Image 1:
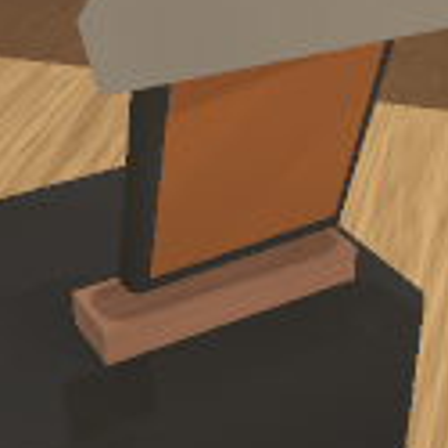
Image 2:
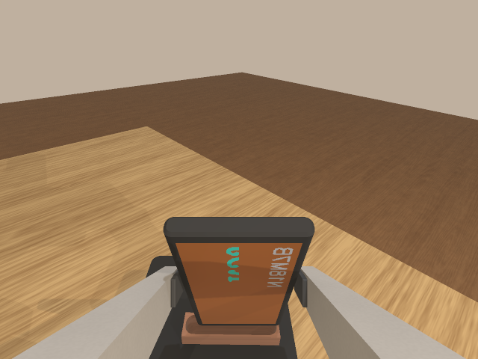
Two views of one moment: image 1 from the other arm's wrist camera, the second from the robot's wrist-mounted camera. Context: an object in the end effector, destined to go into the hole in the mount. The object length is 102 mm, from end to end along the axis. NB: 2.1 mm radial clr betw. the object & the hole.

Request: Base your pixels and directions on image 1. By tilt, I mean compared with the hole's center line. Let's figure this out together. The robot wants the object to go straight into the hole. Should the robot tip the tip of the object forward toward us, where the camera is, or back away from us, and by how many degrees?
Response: Forward toward us, 16 degrees.
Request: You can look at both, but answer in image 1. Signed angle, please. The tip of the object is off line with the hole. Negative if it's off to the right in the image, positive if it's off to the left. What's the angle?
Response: 7°
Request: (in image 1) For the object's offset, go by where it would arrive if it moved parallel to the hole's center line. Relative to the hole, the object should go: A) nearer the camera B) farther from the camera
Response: A
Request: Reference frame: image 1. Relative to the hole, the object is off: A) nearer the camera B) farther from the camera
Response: B
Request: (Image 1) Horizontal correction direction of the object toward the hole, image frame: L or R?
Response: L
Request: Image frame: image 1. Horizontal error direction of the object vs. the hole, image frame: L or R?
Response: R
